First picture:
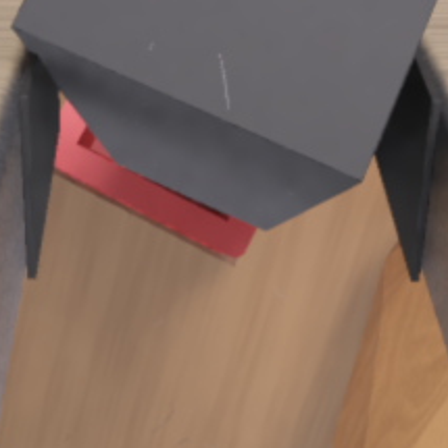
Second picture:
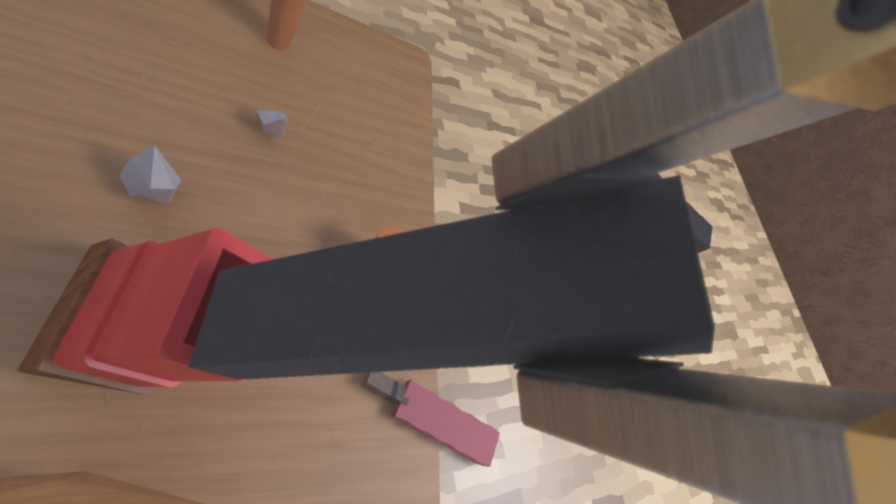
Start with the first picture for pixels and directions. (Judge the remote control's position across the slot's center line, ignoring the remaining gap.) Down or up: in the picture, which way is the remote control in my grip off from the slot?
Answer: down
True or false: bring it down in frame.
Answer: False
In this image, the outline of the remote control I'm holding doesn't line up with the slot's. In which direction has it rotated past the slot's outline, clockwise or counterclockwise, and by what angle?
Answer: Counterclockwise, 3°.
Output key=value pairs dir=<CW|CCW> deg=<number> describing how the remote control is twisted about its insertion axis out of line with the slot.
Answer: dir=CCW deg=3
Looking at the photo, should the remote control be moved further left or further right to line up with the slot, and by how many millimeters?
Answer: Further left, 6.7 mm
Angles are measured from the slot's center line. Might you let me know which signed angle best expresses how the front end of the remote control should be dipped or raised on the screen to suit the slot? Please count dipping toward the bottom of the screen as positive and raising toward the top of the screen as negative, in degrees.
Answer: -4°
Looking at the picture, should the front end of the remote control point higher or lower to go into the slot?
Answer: higher
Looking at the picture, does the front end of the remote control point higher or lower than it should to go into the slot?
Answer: lower
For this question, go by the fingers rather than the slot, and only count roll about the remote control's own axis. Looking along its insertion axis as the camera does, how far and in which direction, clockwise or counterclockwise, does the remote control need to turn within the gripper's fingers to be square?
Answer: It needs to turn 24° counterclockwise in the fingers.
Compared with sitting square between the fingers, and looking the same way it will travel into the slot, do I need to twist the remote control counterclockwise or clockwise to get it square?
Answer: counterclockwise
